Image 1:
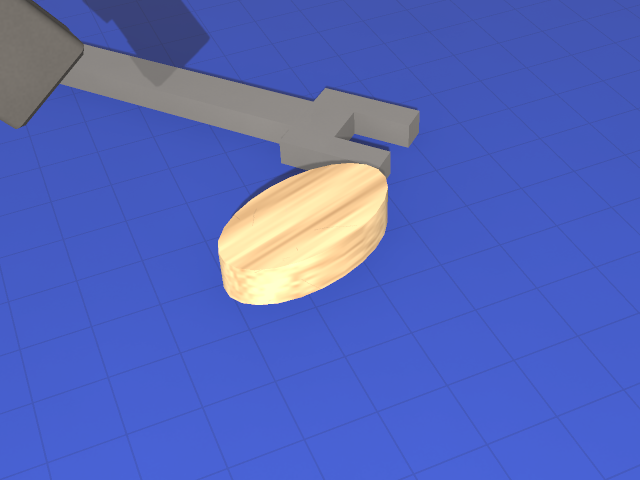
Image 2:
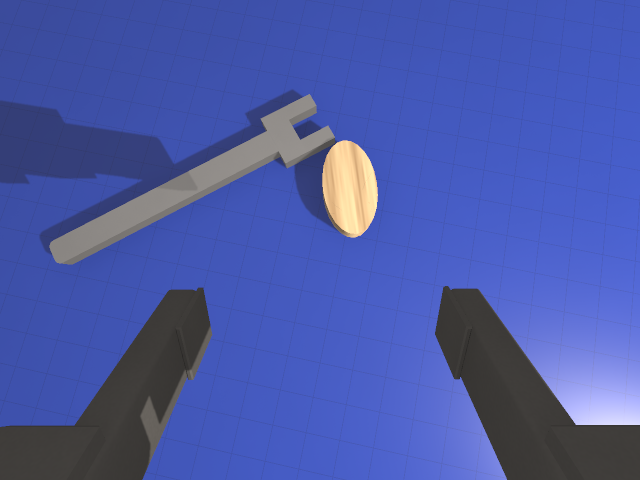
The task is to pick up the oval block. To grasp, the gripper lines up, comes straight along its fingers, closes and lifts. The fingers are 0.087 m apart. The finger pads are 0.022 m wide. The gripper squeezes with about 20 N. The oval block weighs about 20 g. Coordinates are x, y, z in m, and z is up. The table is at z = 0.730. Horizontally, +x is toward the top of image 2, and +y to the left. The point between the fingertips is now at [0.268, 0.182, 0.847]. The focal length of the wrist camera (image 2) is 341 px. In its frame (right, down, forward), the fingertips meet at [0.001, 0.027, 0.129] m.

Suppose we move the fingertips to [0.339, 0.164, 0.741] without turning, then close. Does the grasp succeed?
Yes
